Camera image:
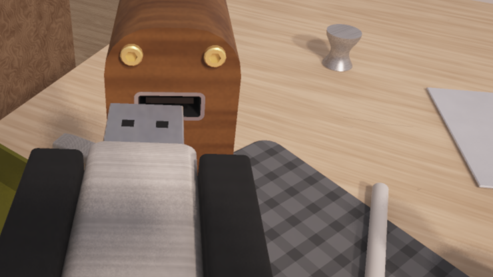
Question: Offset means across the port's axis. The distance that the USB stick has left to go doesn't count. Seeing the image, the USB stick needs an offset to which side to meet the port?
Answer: The right
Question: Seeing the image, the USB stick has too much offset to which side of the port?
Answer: The left
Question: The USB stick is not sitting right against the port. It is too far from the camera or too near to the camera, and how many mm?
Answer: Too near to the camera, by 9 mm.
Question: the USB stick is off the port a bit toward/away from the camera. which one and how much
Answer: toward, 9 mm
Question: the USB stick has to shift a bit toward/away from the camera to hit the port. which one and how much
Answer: away, 9 mm
